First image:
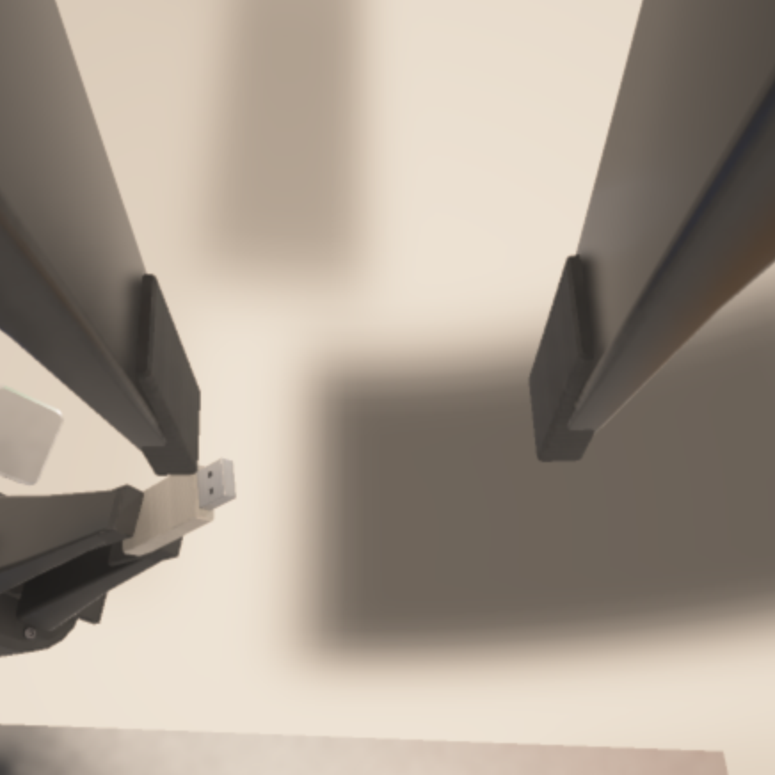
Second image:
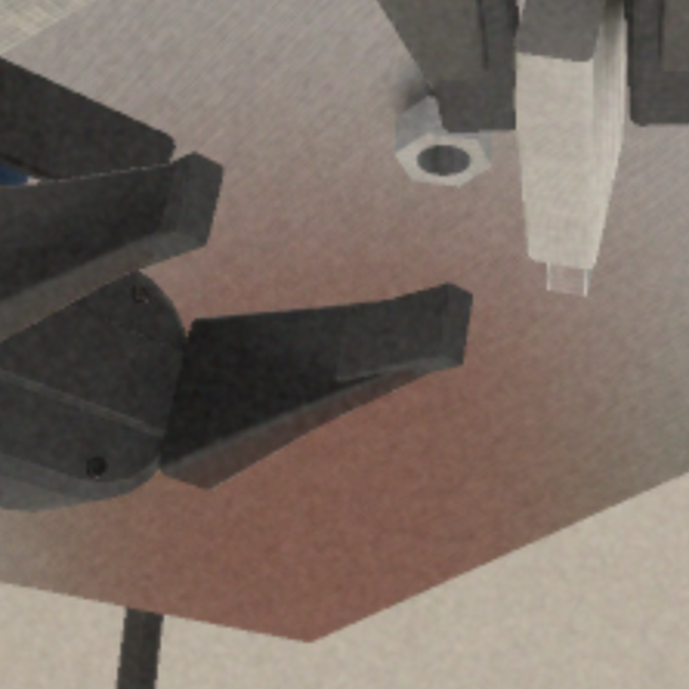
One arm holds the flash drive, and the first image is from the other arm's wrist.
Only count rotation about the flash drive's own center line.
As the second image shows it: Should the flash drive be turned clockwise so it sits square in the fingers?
no
